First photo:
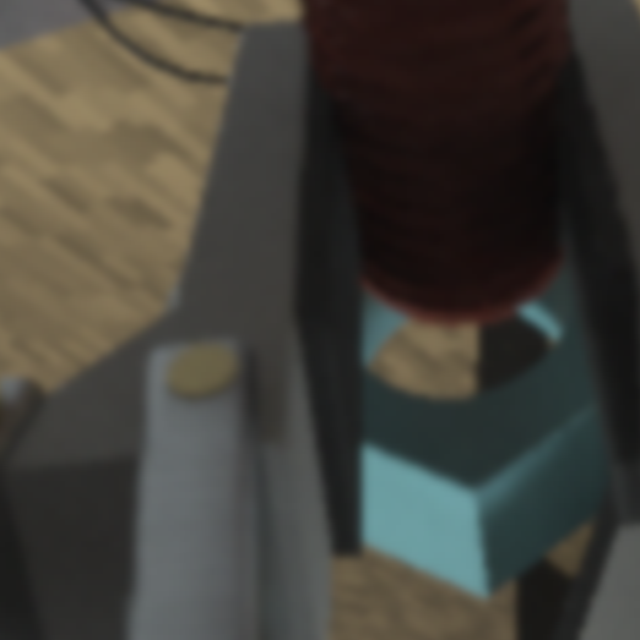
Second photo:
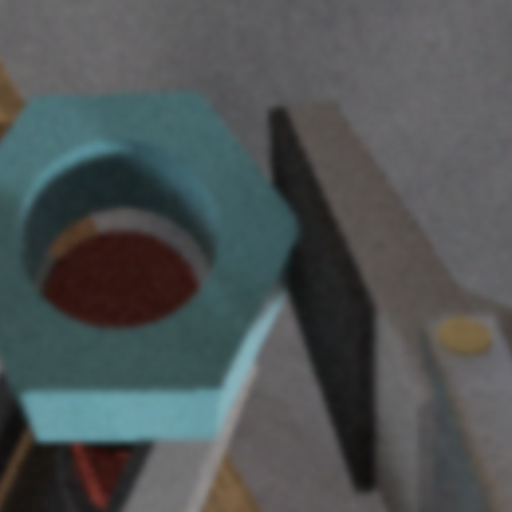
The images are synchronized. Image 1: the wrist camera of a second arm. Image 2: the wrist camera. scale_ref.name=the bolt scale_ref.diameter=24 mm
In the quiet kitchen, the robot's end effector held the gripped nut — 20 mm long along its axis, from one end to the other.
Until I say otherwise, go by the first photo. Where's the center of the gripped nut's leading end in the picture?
(453, 288)

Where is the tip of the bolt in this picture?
(459, 229)

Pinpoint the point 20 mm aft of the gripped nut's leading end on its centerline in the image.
(467, 395)

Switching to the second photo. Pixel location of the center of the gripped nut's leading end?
(124, 292)

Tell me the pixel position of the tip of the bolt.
(122, 301)

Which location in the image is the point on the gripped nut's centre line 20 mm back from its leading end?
(117, 230)

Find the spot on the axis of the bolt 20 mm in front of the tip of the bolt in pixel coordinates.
(118, 242)

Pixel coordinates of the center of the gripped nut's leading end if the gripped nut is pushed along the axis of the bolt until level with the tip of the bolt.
(125, 314)

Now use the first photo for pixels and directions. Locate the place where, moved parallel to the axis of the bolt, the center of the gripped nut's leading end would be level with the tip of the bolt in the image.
(448, 242)

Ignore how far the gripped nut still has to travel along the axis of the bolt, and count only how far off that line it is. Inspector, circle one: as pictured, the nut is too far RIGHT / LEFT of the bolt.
Left

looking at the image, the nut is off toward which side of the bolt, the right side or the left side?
the left side

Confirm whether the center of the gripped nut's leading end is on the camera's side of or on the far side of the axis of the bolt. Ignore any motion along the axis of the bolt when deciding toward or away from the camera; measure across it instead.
Camera's side

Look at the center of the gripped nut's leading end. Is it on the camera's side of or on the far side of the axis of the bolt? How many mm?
Camera's side, 1.4 mm

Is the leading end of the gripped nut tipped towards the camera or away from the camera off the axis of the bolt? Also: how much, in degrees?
Away, 1 degree
